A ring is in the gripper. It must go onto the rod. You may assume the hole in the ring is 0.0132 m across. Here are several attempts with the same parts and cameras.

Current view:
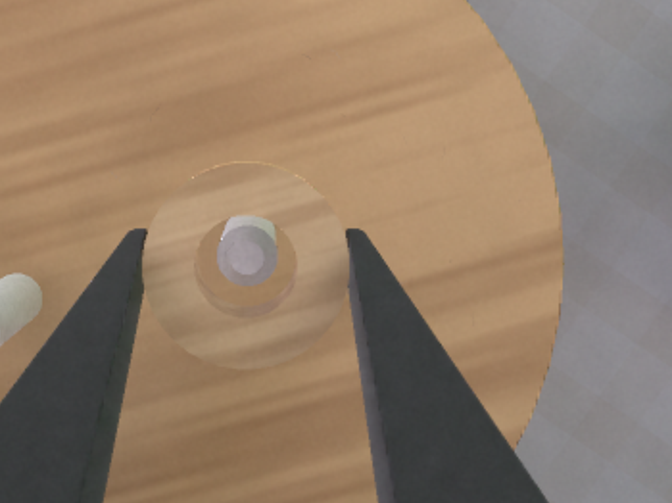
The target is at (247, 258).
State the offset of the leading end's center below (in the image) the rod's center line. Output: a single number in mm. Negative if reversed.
0
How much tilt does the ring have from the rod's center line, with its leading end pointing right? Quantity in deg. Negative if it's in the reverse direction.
0
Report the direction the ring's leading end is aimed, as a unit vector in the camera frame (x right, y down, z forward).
[0.00, -0.06, 1.00]

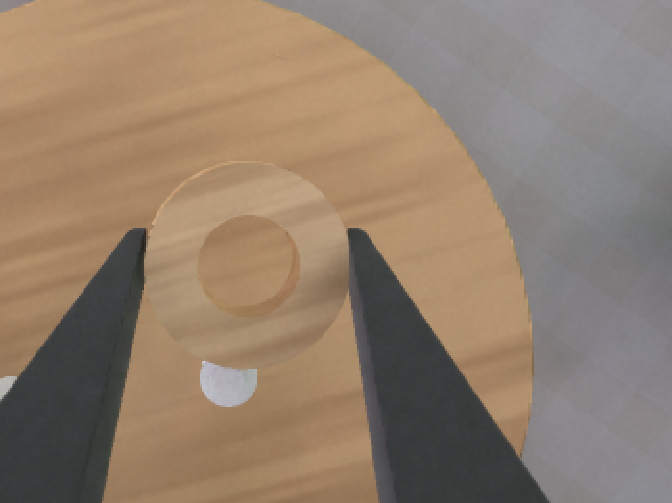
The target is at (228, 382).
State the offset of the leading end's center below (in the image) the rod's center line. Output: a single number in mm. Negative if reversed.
-19
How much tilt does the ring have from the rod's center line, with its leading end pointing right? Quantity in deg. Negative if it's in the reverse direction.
-6
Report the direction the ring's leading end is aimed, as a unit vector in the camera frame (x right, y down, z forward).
[-0.11, -0.05, 0.99]

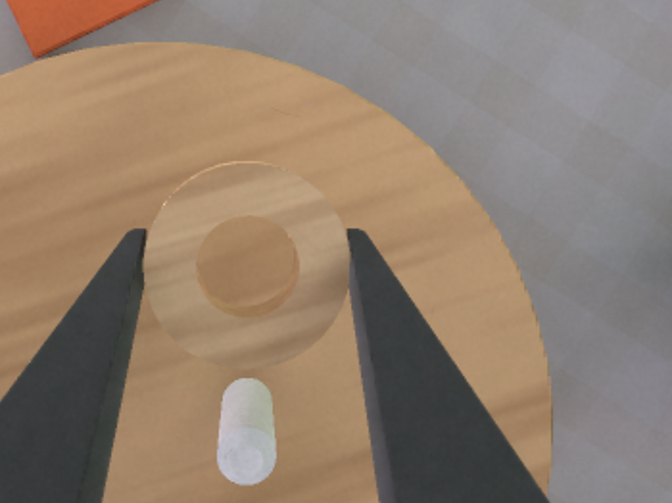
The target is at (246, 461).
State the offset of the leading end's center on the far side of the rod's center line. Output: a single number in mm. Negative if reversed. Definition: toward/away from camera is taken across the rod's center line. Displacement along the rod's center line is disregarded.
-29
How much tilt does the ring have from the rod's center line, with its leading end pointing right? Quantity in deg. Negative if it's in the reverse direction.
-3
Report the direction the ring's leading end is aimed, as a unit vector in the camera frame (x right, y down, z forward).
[-0.07, -0.06, 1.00]

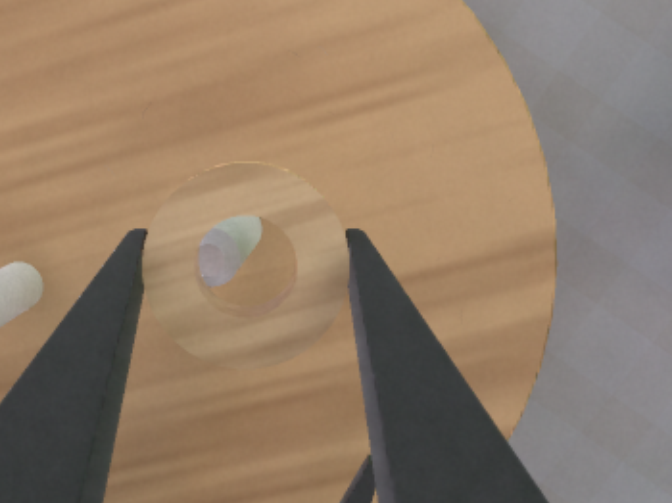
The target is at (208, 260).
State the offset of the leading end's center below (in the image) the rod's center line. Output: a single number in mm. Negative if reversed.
-1
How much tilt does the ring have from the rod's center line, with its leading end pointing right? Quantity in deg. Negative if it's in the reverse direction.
-7
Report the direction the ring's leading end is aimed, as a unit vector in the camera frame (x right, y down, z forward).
[0.00, -0.06, 1.00]

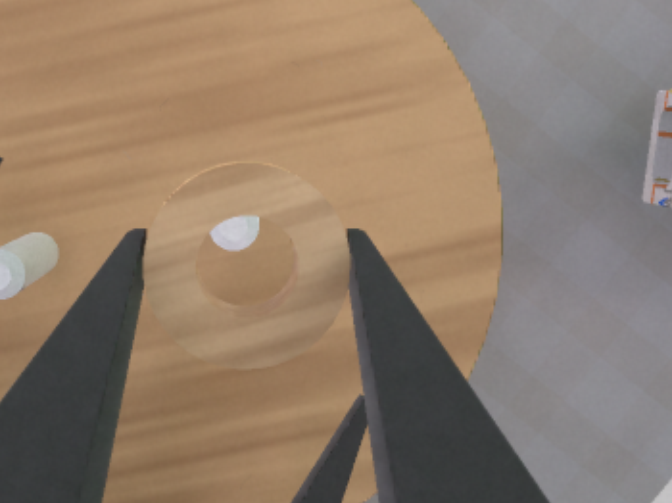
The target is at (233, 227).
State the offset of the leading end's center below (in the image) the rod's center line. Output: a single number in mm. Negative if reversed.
1
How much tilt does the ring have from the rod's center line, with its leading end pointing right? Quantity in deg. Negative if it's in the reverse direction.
-3
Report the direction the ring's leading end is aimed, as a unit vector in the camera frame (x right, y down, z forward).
[-0.06, -0.06, 1.00]

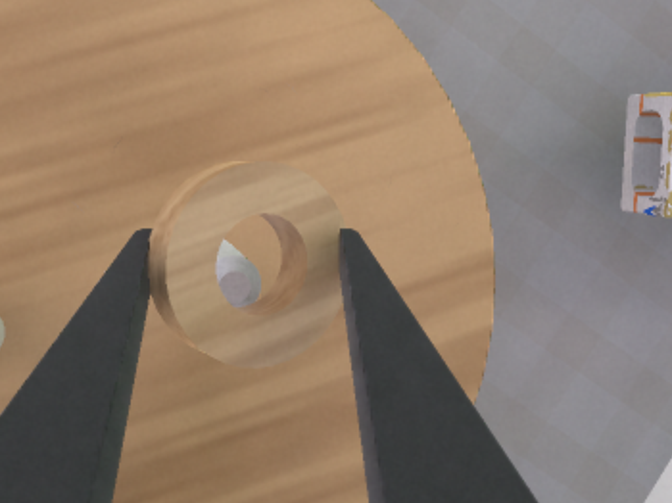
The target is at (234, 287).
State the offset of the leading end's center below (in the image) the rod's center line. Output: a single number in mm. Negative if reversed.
-5
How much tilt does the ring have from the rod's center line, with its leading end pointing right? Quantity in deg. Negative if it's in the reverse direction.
-17
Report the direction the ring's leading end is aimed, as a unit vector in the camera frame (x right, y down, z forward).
[-0.45, -0.02, 0.89]

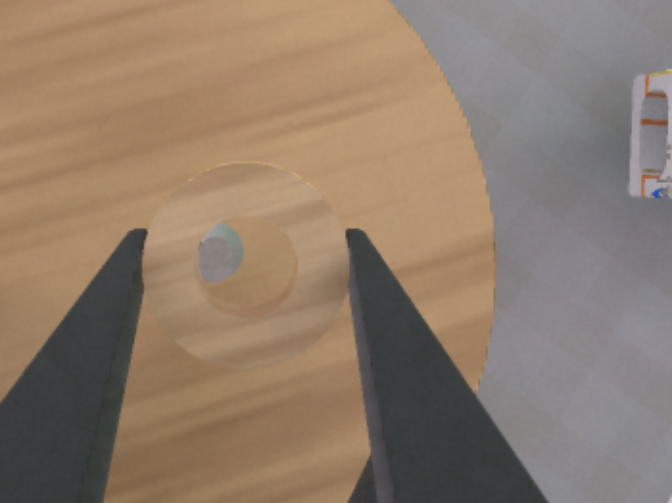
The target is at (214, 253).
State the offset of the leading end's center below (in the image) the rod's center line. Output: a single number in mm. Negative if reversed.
0
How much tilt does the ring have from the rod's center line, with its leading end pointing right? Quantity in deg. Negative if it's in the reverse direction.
8
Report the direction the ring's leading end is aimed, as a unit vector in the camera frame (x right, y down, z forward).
[0.00, -0.06, 1.00]

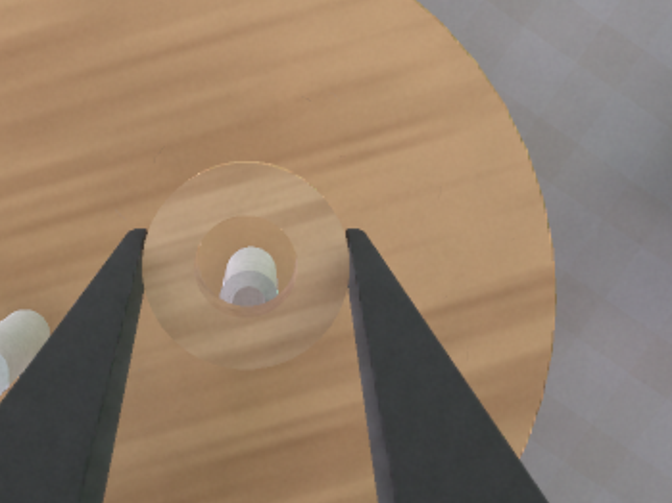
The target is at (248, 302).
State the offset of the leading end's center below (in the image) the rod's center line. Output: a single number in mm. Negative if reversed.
-7
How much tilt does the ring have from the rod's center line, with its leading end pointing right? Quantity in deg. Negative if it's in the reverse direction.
0
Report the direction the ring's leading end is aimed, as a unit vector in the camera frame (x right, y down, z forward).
[0.00, -0.06, 1.00]
